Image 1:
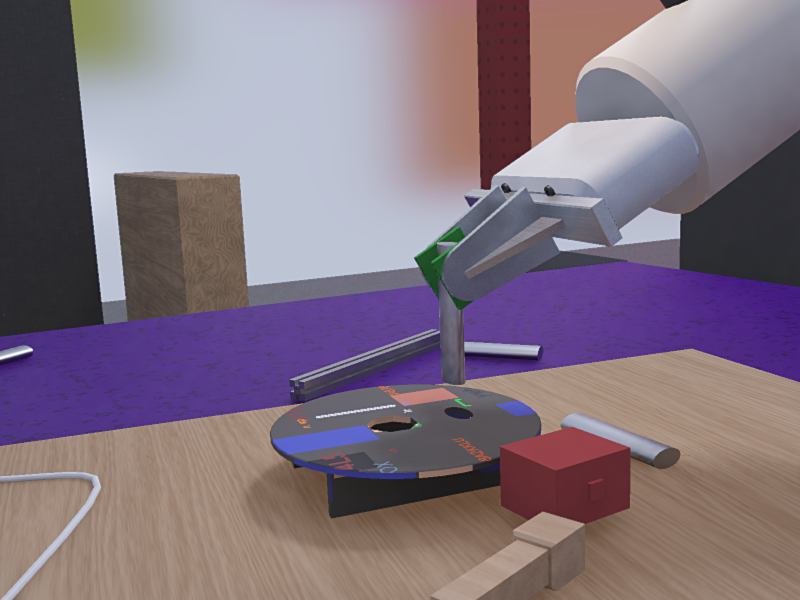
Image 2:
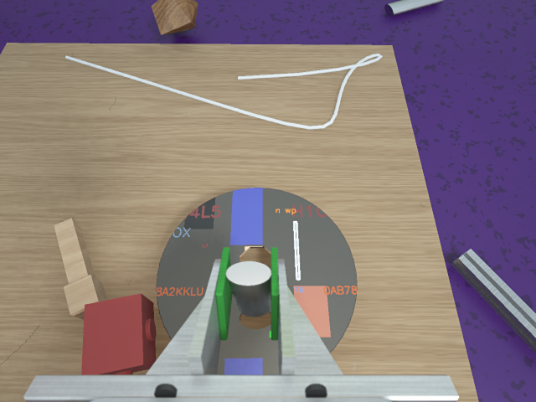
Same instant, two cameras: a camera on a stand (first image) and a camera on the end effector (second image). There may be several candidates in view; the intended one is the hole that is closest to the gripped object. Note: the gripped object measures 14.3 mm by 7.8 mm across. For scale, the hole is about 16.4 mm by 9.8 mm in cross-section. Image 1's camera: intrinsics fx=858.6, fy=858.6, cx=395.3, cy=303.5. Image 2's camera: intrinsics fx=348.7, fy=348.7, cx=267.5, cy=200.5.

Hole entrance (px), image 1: (458, 412)
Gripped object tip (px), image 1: (453, 380)
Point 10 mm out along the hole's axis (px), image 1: (457, 388)
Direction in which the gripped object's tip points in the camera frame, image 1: [0.04, 0.98, 0.18]
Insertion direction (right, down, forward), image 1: [0.04, 0.98, 0.18]
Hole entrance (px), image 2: (256, 318)
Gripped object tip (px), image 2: (254, 307)
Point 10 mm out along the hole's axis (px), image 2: (255, 314)
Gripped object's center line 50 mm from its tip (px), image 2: (249, 275)
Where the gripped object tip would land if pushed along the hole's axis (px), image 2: (255, 313)
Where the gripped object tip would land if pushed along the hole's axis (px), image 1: (454, 414)
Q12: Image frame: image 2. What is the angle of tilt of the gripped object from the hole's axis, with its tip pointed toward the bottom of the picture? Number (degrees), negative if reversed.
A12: 0.0
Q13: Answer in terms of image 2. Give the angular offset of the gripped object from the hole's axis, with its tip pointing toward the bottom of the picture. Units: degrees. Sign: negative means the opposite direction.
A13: 0.0
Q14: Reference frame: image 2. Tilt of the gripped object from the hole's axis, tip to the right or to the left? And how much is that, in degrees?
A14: 0.0 degrees
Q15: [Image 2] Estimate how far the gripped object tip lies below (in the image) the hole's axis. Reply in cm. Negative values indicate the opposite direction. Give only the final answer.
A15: -0.21
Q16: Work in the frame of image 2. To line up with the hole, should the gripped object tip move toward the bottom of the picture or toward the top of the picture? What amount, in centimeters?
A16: Down, 0.21 cm
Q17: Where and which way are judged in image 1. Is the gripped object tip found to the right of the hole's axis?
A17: No
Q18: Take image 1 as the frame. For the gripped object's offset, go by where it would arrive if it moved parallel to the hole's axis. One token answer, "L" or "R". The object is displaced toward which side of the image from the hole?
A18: L
